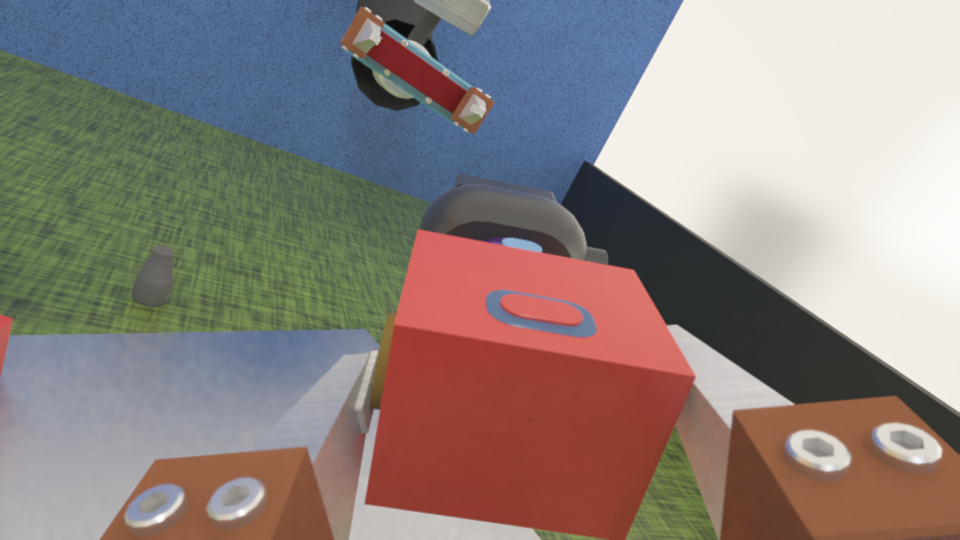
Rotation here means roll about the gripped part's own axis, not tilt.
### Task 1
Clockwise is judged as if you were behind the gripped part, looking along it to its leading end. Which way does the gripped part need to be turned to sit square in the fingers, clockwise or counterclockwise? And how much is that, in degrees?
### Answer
18° counterclockwise
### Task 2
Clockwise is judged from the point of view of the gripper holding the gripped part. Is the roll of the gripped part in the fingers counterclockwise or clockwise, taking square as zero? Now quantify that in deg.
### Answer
18° clockwise
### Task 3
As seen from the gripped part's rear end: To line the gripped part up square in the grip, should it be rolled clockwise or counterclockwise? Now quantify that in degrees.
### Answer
18° counterclockwise
